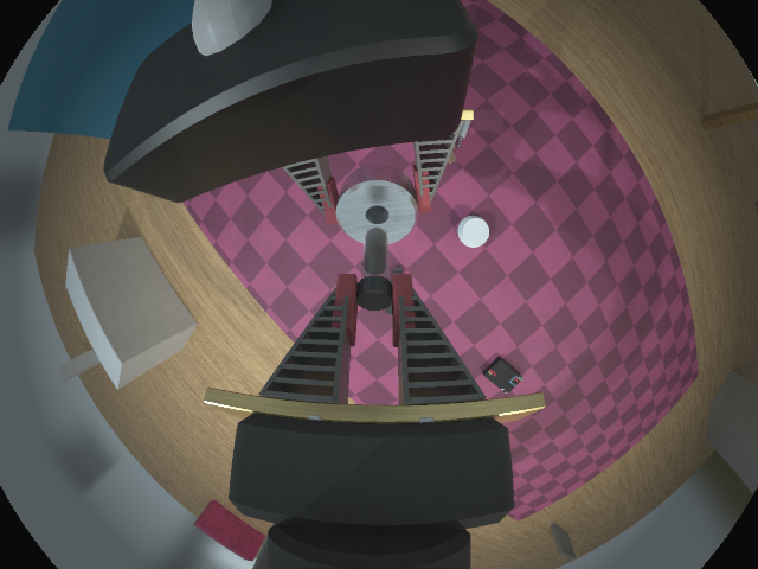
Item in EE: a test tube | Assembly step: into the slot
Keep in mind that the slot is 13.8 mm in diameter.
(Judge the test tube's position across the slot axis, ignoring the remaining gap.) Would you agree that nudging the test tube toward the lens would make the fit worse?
Yes
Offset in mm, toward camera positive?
2.0 mm
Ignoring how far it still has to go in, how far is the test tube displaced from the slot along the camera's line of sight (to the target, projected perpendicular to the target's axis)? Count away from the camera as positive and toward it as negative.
-2.0 mm
